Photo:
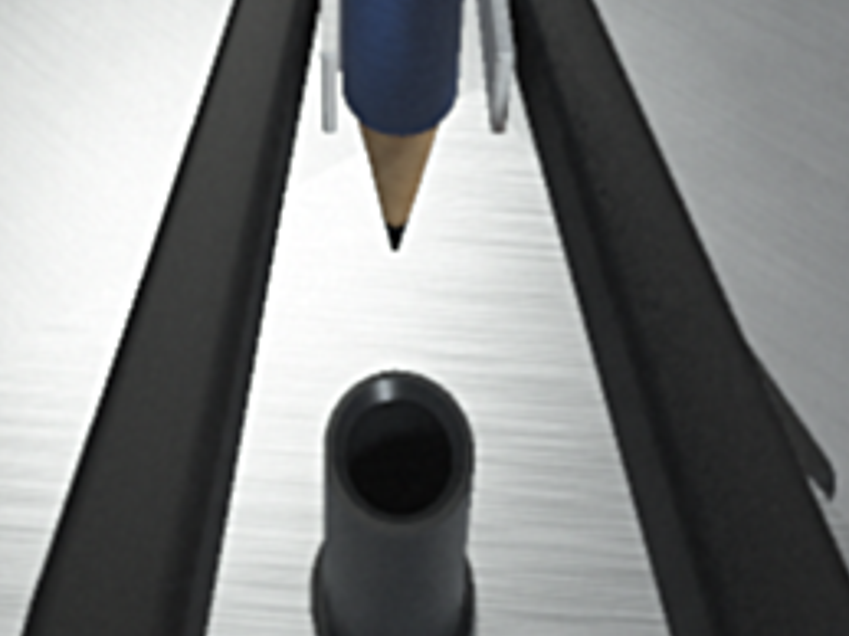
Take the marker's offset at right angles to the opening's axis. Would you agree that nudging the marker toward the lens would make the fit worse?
No
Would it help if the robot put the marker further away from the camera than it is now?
No
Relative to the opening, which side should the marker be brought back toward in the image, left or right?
Right
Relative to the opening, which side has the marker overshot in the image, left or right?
Left
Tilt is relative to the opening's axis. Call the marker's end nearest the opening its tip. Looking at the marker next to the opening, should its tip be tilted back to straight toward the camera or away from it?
Its tip should be tilted back toward the camera.
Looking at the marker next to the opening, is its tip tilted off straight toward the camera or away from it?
Its tip is tilted off away from the camera.
